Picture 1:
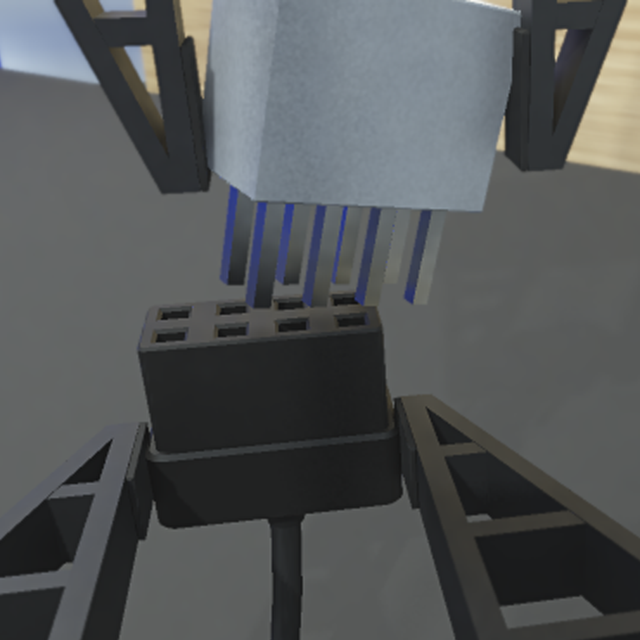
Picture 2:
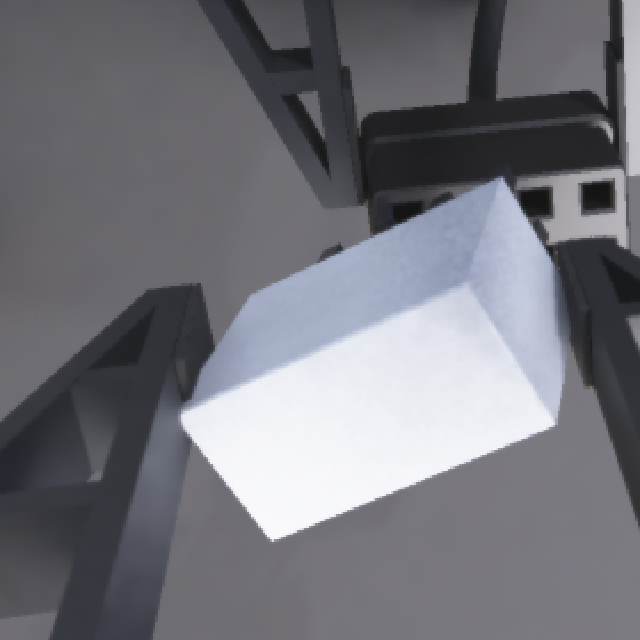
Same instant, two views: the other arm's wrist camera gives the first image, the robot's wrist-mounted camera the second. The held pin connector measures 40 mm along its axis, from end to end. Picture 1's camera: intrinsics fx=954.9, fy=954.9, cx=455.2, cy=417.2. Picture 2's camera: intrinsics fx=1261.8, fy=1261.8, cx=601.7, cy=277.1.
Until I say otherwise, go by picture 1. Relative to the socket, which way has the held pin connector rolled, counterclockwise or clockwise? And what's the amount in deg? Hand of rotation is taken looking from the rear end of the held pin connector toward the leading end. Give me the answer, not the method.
counterclockwise, 25°
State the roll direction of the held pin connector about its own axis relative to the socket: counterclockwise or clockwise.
counterclockwise
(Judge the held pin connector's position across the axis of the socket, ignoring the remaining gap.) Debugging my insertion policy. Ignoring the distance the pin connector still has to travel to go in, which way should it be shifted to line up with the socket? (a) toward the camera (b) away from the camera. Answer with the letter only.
b
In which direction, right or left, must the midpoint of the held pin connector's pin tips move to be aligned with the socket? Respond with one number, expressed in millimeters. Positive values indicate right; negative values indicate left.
-9.0
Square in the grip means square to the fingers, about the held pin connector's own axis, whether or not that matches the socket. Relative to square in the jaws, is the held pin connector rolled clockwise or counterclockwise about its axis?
counterclockwise
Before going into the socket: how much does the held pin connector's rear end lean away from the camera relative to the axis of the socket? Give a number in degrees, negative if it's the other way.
0
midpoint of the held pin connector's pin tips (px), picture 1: (326, 292)
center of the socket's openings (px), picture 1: (261, 316)
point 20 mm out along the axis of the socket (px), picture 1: (244, 170)
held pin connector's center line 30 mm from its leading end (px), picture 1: (364, 62)
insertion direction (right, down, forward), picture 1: [0.02, 0.88, 0.47]
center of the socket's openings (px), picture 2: (506, 237)
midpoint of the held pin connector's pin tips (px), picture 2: (435, 242)
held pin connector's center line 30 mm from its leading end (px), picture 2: (383, 369)
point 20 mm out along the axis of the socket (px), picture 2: (525, 308)
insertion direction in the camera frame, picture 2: [-0.17, -0.43, 0.88]
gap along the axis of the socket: 3.4 mm
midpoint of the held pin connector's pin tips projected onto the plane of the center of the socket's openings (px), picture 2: (433, 231)
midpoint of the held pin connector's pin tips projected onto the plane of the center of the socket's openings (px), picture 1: (328, 315)
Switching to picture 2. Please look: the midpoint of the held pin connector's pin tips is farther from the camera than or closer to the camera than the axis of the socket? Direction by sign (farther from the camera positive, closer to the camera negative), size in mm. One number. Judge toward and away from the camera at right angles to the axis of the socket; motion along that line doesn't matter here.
-2.7
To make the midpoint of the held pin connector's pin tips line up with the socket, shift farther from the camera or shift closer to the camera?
farther
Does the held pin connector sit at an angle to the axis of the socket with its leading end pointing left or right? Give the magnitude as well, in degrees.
right, 13°
